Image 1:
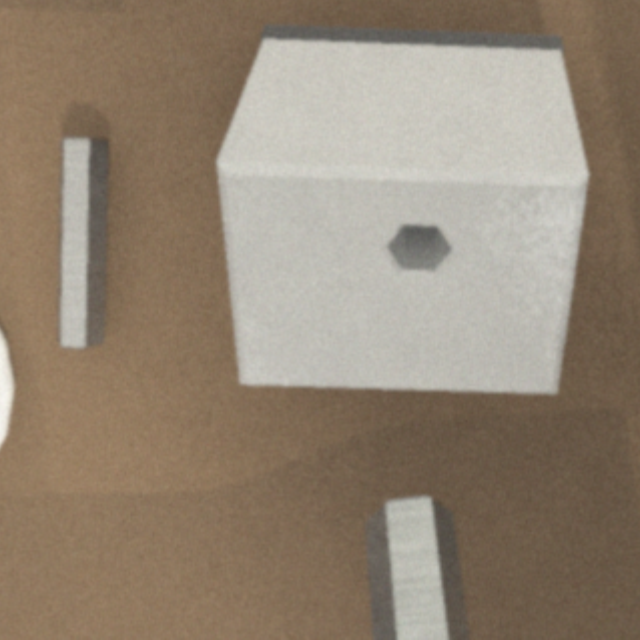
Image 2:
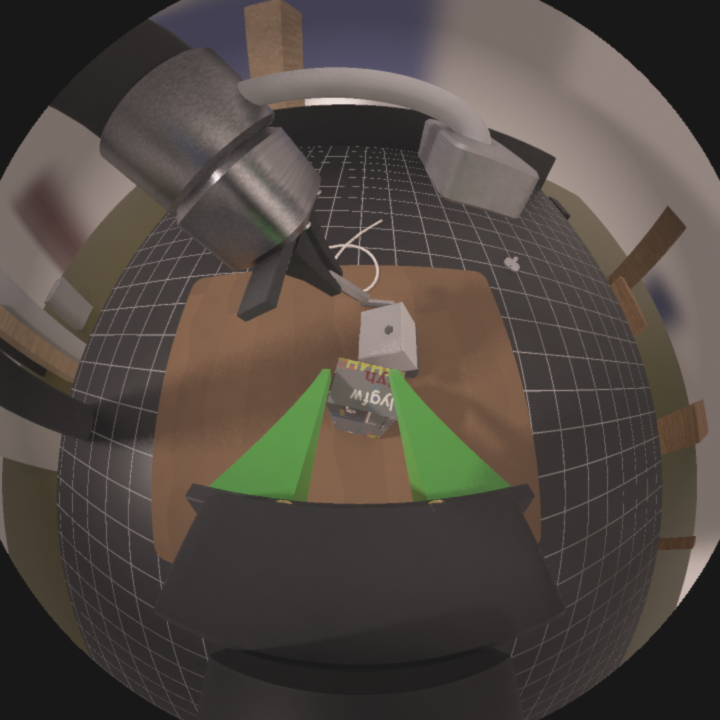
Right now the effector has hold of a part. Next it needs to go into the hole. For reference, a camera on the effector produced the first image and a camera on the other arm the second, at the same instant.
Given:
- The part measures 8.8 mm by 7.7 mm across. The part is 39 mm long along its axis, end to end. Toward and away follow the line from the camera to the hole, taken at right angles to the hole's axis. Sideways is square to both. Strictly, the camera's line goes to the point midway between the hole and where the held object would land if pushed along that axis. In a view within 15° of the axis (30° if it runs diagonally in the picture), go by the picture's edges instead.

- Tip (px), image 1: (408,512)
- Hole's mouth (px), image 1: (419,250)
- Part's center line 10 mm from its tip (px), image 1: (419,615)
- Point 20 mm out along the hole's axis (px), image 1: (415,351)
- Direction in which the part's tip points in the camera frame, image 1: [-0.13, -0.70, 0.70]
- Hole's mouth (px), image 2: (388,329)
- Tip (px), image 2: (365,299)
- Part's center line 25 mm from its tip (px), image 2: (341,284)
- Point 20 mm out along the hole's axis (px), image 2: (378,317)
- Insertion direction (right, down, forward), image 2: [0.47, 0.40, 0.79]
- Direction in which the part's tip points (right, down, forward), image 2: [0.65, 0.23, 0.72]
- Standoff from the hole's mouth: 44 mm
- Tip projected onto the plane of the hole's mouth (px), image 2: (389,329)
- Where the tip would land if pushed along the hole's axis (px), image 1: (419,245)

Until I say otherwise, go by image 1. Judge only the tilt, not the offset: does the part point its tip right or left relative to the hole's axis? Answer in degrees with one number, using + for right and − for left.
-8

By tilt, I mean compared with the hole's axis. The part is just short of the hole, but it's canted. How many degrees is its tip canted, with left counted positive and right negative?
+8°

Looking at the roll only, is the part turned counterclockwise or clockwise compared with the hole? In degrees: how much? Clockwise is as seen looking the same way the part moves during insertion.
Counterclockwise, 2°

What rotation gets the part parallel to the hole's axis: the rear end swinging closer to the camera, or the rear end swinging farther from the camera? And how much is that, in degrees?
Closer, 12°

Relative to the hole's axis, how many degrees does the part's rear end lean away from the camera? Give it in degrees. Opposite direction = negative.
12

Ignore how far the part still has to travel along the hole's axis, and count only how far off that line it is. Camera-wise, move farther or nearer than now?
Farther

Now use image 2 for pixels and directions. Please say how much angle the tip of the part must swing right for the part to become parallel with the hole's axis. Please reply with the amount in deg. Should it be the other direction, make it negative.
-15

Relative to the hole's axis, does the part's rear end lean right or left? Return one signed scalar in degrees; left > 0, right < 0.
15

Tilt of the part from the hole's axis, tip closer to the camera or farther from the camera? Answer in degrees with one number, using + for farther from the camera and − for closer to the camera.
0

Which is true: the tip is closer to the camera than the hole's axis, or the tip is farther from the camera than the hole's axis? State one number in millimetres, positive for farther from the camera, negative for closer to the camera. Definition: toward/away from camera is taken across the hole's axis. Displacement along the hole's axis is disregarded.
-1
